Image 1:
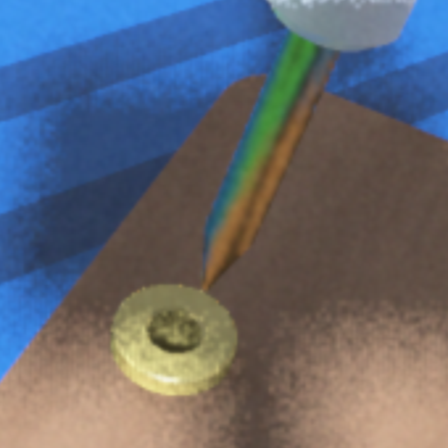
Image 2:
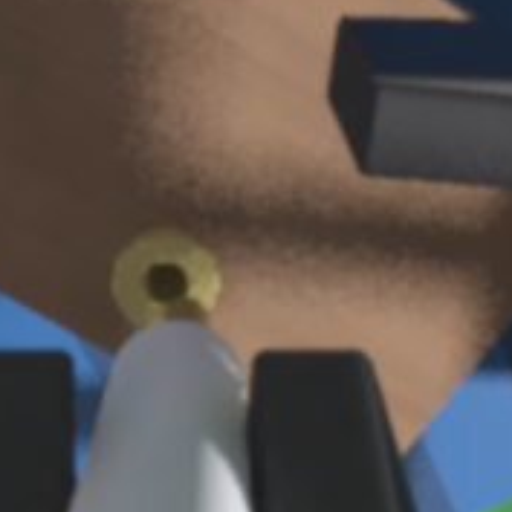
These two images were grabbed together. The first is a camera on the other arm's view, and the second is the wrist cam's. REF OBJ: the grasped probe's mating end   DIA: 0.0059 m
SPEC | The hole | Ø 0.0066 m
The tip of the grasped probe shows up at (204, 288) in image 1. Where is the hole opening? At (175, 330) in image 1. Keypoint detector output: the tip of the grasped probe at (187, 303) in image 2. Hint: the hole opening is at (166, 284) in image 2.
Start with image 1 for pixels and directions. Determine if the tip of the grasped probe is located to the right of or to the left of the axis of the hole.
right
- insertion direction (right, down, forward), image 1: [-0.09, 0.72, 0.69]
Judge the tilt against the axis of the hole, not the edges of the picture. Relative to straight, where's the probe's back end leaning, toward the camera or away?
It's leaning away from the camera.
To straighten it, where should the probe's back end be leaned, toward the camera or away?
It should be leaned toward the camera.
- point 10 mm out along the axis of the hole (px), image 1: (185, 275)
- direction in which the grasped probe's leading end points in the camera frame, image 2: [0.08, -0.28, 0.96]
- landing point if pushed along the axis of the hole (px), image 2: (182, 272)
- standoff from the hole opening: 10.5 mm
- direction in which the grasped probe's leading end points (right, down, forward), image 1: [-0.28, 0.77, 0.57]
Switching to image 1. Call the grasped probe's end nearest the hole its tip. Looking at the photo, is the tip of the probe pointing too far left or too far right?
It's pointing too far left.
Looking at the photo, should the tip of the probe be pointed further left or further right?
It should be pointed further right.
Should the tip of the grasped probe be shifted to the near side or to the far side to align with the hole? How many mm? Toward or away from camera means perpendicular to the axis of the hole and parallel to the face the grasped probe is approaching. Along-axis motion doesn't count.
1.7 mm to the far side
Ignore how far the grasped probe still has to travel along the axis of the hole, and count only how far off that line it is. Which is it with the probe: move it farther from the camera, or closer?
Move it farther from the camera, 1.7 mm.
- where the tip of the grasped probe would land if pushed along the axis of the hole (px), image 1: (193, 344)
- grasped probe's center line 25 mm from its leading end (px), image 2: (181, 351)
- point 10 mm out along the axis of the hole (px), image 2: (170, 314)
